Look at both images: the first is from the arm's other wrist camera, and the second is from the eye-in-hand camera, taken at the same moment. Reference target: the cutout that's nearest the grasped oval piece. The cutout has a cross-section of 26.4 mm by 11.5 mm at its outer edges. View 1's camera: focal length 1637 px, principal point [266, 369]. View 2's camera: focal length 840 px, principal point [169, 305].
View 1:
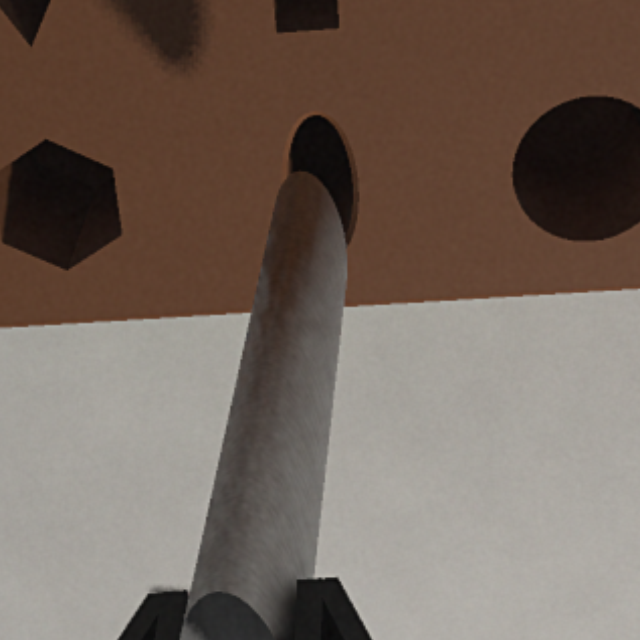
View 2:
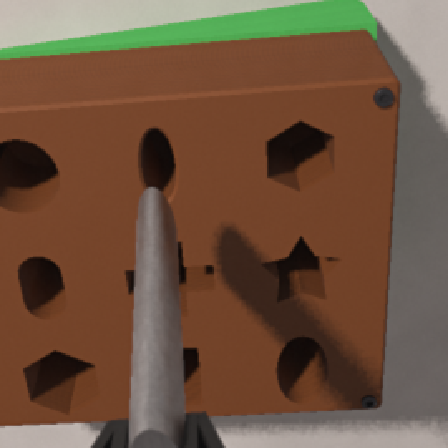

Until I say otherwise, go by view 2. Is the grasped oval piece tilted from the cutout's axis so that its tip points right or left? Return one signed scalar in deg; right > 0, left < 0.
-3

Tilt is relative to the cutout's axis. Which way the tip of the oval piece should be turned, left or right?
It should be turned to the right.

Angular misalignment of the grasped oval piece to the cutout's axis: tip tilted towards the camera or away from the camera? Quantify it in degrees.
Away, 1 degree

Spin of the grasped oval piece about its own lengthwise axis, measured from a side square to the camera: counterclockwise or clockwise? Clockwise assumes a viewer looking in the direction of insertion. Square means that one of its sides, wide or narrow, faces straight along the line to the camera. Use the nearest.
Counterclockwise

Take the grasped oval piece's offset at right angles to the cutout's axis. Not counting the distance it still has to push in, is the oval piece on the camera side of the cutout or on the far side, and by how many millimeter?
On the far side, 4 mm.

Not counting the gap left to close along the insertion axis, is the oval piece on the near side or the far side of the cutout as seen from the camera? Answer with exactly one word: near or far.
far

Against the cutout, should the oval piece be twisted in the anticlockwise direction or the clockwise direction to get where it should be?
clockwise

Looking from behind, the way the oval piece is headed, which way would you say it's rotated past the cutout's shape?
Counterclockwise.
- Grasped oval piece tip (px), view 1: [310, 249]
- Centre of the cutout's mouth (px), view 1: [320, 188]
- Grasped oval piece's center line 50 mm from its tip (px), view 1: [283, 412]
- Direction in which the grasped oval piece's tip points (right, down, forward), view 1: [0.09, -0.48, 0.87]
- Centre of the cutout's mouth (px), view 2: [158, 167]
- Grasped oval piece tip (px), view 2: [157, 227]
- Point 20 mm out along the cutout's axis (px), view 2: [155, 193]
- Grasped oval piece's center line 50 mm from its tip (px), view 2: [157, 319]
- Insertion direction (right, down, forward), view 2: [0.03, -0.55, 0.84]
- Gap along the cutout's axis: 35 mm
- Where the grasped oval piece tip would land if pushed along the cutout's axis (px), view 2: [162, 178]
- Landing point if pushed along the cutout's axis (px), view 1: [313, 167]

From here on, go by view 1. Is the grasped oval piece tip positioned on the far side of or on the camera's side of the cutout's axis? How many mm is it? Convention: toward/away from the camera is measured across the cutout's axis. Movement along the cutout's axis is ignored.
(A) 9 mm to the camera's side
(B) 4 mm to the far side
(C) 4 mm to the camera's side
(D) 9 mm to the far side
C

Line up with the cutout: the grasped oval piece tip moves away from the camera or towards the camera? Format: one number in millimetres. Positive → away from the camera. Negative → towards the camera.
4
